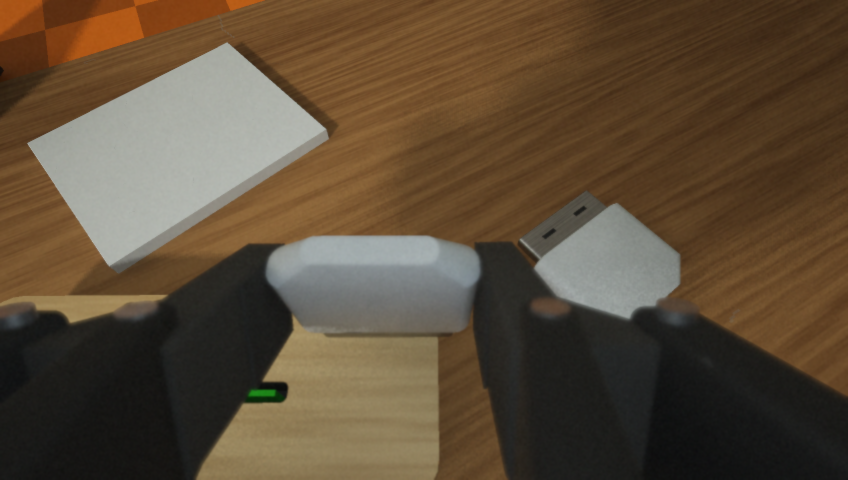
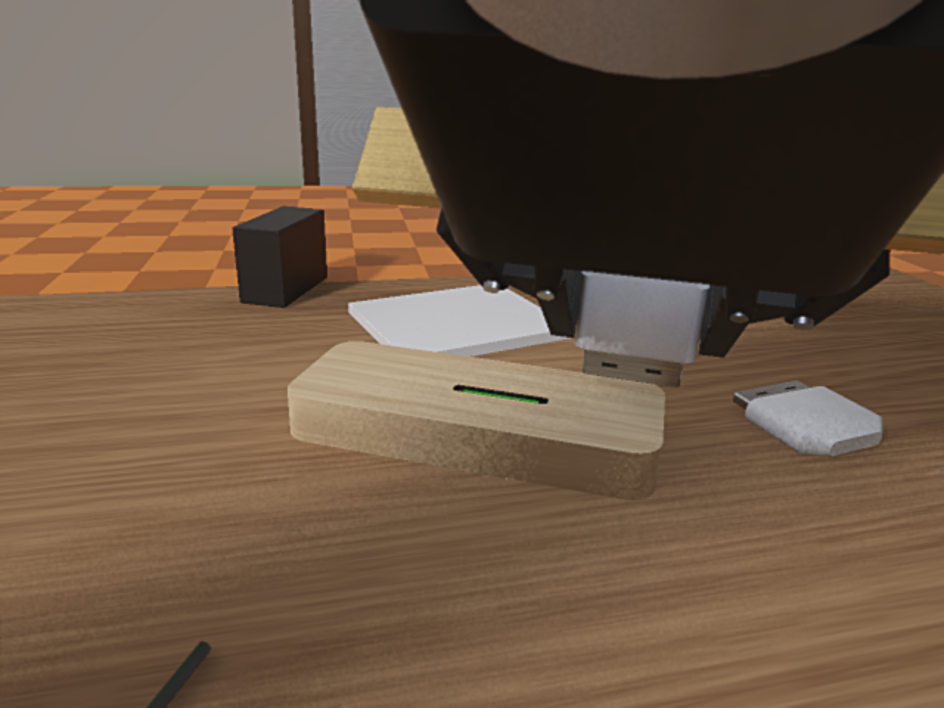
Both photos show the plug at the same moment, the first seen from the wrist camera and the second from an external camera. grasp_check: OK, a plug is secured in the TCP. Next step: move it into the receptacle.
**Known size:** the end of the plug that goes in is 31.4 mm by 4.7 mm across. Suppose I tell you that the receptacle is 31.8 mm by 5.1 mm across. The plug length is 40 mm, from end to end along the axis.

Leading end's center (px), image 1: (388,328)
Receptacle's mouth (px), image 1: (221,392)
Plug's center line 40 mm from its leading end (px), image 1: (369,250)
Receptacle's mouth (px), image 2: (500,394)
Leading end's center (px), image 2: (629,377)
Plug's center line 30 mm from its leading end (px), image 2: (642,291)
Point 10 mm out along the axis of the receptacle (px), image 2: (501,366)
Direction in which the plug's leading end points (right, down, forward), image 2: [-0.03, 0.90, 0.43]
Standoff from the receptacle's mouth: 6 mm
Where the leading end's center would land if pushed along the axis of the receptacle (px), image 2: (627,394)
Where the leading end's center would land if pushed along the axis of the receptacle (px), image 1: (390,336)

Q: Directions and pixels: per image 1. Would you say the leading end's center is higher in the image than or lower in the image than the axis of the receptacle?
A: Higher

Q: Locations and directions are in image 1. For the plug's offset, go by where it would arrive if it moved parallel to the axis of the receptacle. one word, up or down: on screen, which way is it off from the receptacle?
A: up

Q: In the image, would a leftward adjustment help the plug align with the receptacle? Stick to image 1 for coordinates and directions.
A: Yes

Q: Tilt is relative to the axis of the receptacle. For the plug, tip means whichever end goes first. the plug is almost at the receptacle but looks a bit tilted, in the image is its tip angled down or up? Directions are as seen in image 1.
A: its tip is angled up.

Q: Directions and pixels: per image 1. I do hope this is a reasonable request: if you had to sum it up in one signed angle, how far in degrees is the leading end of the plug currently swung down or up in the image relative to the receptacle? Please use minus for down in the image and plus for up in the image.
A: +2°

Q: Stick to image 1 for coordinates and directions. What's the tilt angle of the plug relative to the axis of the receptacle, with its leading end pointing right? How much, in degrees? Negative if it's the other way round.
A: -1

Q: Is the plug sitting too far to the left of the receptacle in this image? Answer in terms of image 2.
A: No

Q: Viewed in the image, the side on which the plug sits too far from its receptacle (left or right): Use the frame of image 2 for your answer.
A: Right
